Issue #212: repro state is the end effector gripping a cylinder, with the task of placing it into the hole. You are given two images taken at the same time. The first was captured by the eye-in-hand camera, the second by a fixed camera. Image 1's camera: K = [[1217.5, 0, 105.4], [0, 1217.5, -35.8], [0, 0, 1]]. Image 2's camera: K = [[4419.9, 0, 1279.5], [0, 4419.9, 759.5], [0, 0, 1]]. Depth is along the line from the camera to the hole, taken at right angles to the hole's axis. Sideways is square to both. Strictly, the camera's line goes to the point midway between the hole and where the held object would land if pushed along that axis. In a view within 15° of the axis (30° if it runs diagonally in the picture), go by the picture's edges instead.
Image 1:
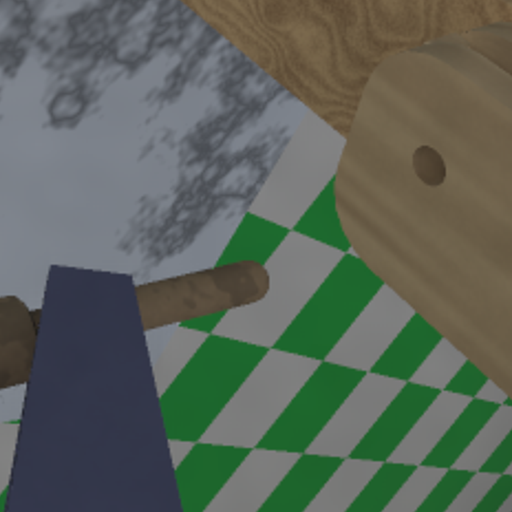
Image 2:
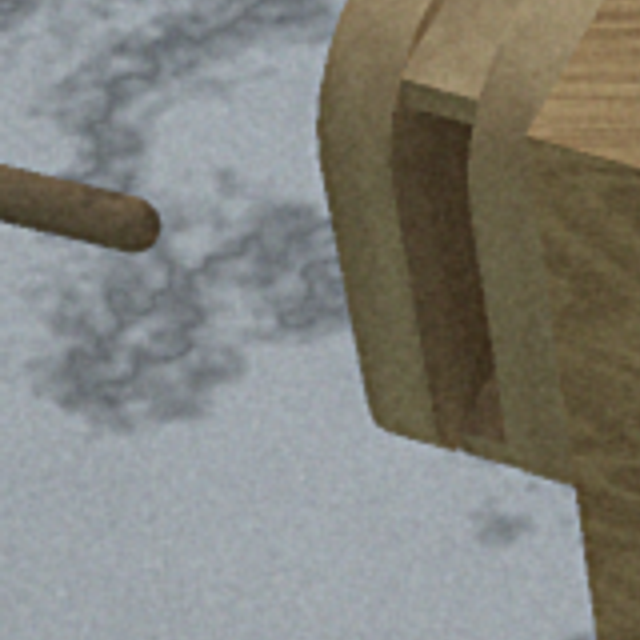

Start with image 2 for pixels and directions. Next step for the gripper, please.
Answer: Tilt the cylinder's tail end 2° toward the top of the picture and 8° to the near side, pivoting on its tip. Move the cylinder 8.3 mm toward the top of the picture and 4.8 mm to the far side. Then guide it straight in.
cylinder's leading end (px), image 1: (264,277)
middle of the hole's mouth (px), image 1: (428,166)
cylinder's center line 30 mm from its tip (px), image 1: (35,334)
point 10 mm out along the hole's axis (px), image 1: (373,188)
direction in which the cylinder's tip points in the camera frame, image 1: [0.86, -0.07, 0.51]
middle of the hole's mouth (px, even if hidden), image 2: (462,215)
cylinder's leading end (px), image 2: (156,230)
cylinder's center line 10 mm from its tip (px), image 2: (53,205)
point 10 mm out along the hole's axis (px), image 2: (352,183)
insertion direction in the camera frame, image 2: [0.95, 0.28, -0.14]
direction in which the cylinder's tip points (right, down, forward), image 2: [0.93, 0.24, -0.27]
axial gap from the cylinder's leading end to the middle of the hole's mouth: 23.6 mm
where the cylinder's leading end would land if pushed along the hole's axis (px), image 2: (416,306)
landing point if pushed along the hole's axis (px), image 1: (399,218)
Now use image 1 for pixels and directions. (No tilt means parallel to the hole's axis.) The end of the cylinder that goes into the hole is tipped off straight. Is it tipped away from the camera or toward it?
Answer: toward
